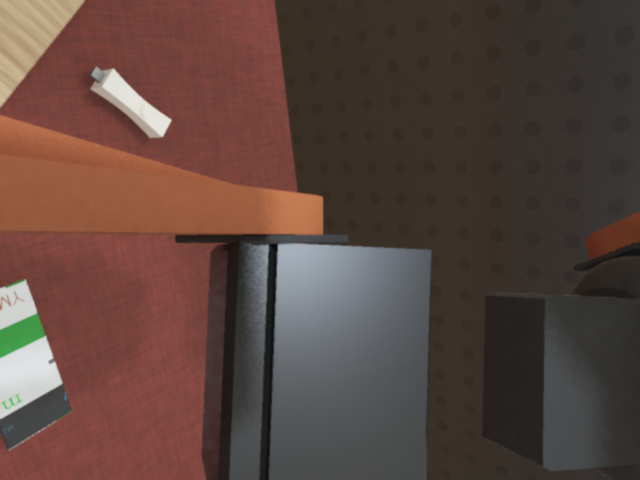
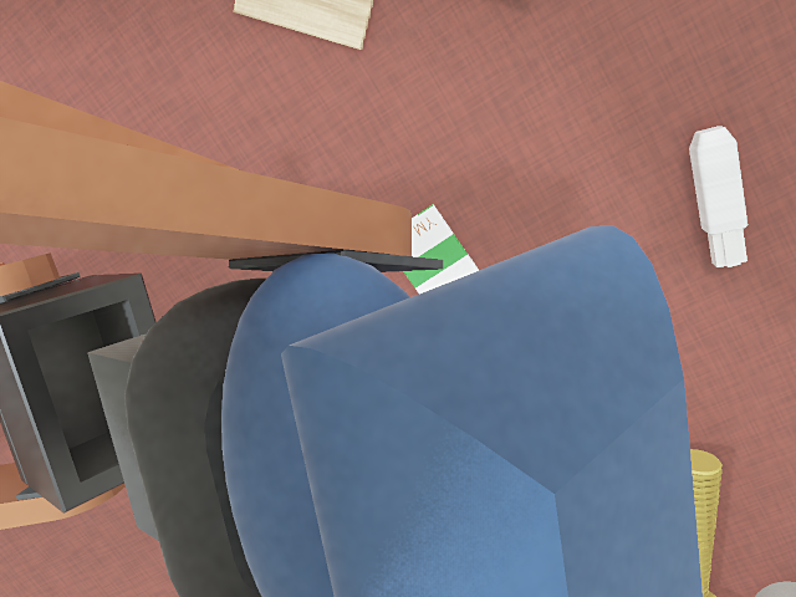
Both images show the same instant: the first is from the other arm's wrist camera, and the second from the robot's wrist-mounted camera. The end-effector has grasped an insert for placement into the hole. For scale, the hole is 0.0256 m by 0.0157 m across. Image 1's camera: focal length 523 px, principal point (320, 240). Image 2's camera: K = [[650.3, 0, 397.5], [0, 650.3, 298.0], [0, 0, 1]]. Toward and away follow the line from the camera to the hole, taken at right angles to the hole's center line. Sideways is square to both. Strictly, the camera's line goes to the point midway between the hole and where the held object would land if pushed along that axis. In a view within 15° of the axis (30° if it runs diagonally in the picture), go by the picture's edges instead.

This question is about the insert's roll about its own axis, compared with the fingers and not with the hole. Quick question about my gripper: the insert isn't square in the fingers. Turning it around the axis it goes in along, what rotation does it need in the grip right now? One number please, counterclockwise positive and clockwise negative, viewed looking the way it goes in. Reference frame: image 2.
-16°
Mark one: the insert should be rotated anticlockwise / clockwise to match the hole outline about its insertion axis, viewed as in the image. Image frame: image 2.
anticlockwise
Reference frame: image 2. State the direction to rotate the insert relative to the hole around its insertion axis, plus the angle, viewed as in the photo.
counterclockwise, 2°
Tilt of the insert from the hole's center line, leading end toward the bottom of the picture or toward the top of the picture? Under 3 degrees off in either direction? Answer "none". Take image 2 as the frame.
none
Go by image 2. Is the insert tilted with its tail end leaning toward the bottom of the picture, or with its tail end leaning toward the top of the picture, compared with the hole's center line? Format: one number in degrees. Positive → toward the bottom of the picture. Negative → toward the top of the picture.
0
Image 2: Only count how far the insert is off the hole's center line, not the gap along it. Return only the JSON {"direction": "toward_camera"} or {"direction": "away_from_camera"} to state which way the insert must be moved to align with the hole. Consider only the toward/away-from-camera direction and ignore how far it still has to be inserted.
{"direction": "toward_camera"}
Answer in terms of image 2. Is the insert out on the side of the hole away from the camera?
Yes
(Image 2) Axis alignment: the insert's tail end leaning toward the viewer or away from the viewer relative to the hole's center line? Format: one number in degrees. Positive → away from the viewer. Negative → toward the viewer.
+1
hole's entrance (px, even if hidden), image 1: (391, 363)
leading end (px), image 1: (511, 372)
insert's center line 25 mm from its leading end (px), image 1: (633, 371)
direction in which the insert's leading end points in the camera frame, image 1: [-0.95, -0.07, -0.31]
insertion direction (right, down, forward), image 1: [-0.95, -0.05, -0.29]
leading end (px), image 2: (162, 418)
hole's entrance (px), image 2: (104, 388)
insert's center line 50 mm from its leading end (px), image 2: (424, 511)
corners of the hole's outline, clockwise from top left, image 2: (27, 330), (128, 299), (171, 439), (80, 482)
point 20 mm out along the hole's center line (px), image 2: (157, 404)
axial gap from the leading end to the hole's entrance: 21 mm
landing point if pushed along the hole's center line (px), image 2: (108, 400)
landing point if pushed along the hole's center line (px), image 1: (391, 376)
